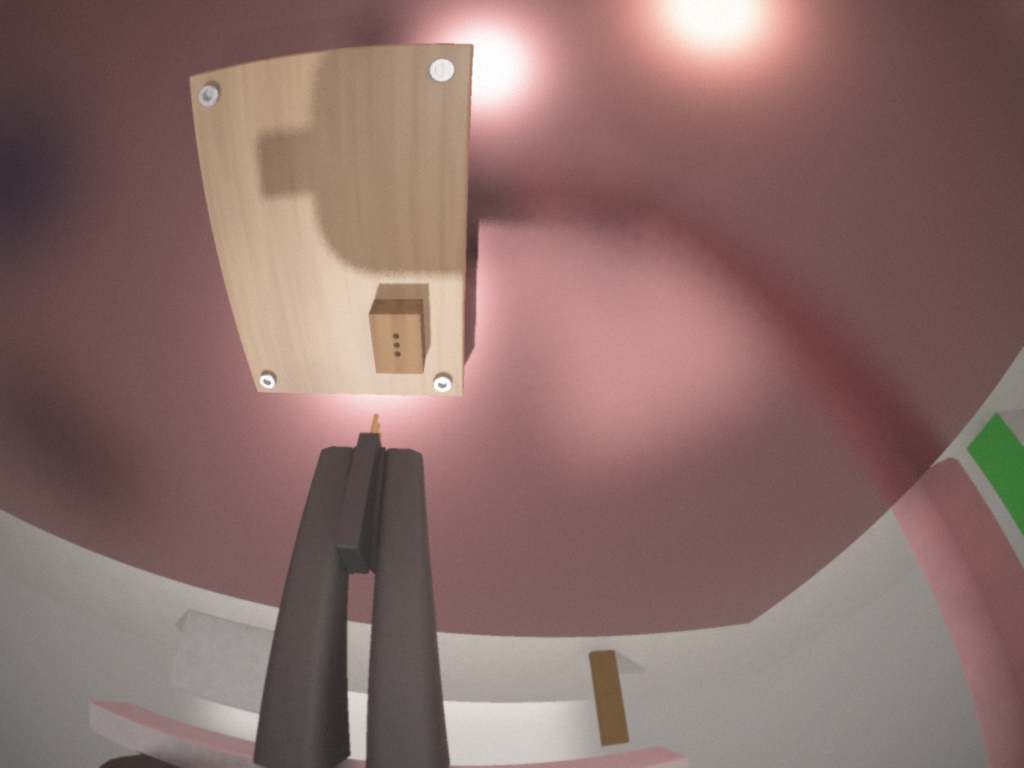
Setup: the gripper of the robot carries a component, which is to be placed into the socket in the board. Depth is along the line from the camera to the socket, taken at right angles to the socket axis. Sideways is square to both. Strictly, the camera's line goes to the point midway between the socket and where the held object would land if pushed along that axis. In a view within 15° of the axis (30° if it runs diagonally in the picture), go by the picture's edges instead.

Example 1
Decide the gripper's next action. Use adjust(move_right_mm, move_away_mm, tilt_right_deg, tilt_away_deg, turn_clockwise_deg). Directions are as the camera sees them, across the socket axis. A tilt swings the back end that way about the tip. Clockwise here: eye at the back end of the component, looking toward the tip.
adjust(0.0, -0.1, 0, 0, 0)

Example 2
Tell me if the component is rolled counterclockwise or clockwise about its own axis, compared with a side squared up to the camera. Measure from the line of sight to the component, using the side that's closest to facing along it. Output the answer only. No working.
Counterclockwise

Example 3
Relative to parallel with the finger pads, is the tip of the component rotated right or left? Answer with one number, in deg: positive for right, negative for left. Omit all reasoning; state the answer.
0

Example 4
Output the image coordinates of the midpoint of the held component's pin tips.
[378, 425]

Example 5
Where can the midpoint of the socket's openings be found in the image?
[396, 345]

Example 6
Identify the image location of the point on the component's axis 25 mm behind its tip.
[355, 538]

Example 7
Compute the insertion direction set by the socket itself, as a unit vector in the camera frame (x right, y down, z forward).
[-0.06, -0.64, 0.77]

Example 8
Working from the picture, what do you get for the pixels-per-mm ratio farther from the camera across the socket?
3.5

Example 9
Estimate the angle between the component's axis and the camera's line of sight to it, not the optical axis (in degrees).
46 degrees

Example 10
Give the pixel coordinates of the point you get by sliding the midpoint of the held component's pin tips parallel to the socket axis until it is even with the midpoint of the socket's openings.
[396, 345]
